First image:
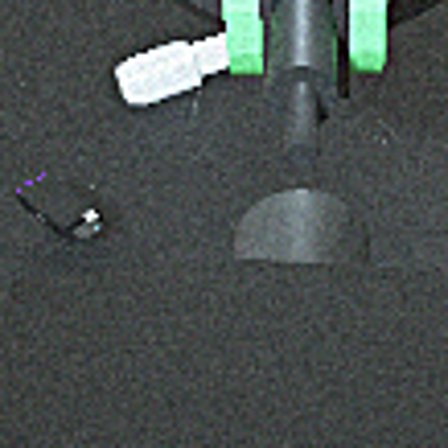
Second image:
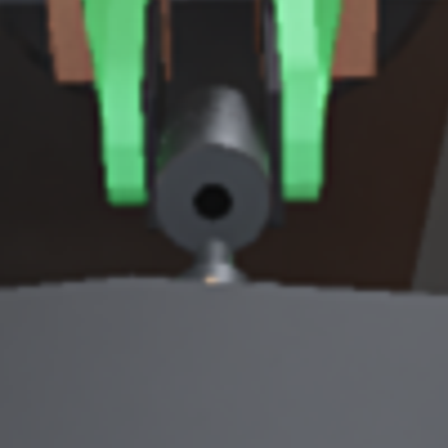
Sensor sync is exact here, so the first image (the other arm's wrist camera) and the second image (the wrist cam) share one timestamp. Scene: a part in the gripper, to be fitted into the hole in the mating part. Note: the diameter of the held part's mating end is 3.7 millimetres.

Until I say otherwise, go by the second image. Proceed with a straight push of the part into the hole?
Yes. It's lined up and straight, so push it straight in.
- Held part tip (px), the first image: [301, 155]
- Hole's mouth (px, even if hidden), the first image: [302, 243]
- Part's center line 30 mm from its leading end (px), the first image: [302, 23]
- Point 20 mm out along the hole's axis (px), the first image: [302, 132]
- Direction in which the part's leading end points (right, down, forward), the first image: [0.01, 0.58, -0.81]
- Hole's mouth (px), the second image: [212, 202]
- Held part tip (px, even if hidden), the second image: [213, 255]
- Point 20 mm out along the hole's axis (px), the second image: [212, 273]
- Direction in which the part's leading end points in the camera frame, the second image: [-0.03, -0.35, 0.94]
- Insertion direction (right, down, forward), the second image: [-0.03, -0.35, 0.94]
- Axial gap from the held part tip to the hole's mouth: 15.5 mm
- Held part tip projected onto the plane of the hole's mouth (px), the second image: [213, 202]
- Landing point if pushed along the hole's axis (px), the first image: [301, 243]
